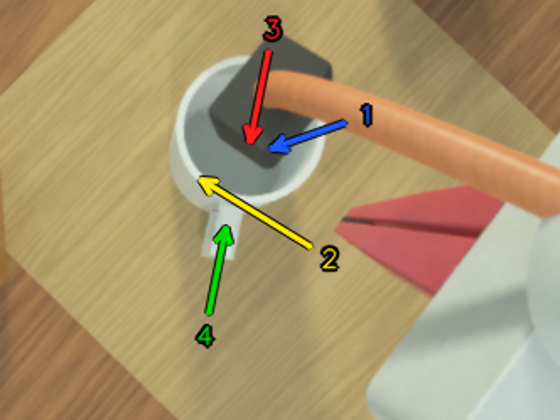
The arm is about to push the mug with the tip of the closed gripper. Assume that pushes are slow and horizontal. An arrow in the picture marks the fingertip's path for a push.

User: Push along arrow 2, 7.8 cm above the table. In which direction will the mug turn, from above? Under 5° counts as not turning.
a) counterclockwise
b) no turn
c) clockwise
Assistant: c
